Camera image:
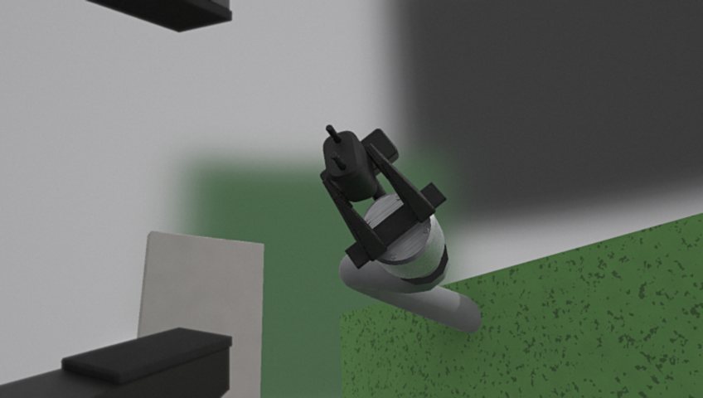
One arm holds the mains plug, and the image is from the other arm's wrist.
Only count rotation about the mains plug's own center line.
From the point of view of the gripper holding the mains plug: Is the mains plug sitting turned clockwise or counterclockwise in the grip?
counterclockwise

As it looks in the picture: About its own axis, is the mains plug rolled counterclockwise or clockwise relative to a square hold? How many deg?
clockwise, 25 degrees

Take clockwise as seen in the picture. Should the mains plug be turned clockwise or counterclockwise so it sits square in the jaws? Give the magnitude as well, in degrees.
counterclockwise, 25 degrees

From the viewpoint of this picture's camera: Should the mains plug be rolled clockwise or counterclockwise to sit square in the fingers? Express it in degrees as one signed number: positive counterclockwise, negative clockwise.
25

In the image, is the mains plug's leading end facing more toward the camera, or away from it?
toward
